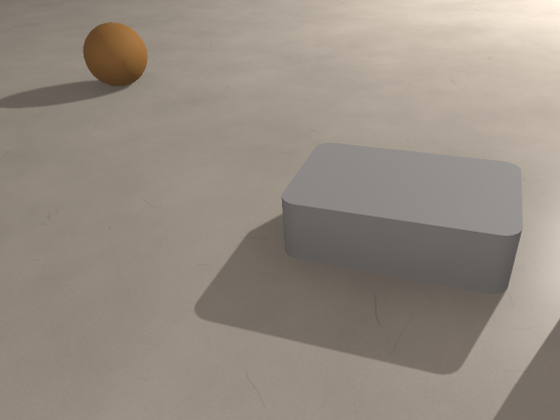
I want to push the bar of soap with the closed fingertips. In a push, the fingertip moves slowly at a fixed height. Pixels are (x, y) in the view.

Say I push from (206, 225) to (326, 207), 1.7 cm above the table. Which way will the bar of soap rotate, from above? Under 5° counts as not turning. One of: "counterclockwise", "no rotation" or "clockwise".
no rotation

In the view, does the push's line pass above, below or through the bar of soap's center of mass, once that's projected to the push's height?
Through it

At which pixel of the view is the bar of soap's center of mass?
(401, 209)

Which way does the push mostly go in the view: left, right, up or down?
right
